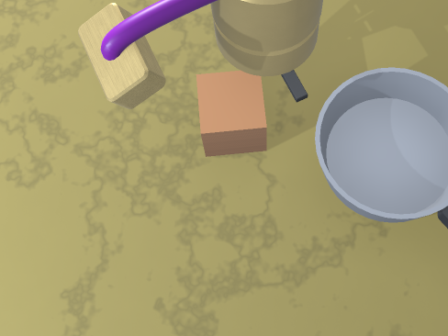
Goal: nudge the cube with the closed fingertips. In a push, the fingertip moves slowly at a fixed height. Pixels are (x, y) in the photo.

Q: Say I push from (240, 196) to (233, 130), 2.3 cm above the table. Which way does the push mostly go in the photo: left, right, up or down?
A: up

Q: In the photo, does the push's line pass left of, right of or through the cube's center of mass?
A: Through it

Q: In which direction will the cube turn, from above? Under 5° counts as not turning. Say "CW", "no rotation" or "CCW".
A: no rotation
